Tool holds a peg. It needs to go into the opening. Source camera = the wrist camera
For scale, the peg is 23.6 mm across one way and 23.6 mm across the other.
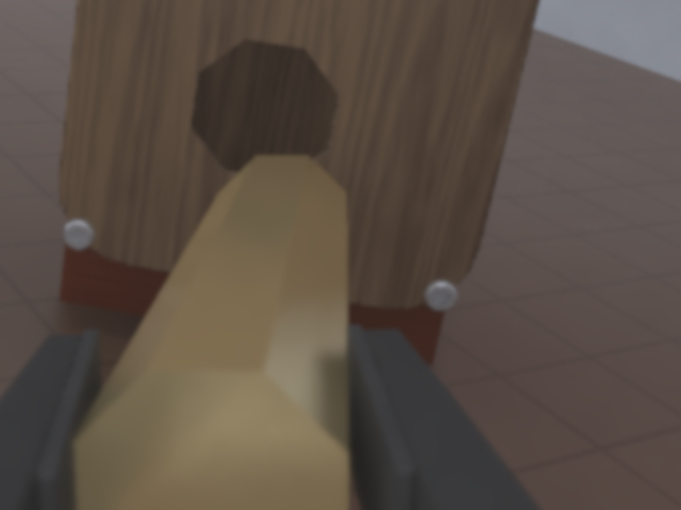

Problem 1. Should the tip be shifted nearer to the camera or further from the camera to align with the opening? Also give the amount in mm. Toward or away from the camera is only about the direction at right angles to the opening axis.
nearer, 17 mm

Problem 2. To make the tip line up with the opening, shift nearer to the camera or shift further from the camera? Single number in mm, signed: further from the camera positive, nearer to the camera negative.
-17

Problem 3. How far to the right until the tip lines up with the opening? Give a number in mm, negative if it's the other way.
-6

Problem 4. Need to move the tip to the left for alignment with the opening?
yes

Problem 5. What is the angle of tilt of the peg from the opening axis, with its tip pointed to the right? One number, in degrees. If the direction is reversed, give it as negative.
2

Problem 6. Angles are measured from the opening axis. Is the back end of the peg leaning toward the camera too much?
Yes

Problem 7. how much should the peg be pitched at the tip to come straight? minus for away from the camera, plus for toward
+9°
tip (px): (282, 218)
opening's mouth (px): (263, 112)
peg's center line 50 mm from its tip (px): (264, 289)
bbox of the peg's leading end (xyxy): [219, 155, 346, 280]
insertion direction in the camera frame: [0.10, -0.33, 0.94]
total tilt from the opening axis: 10°
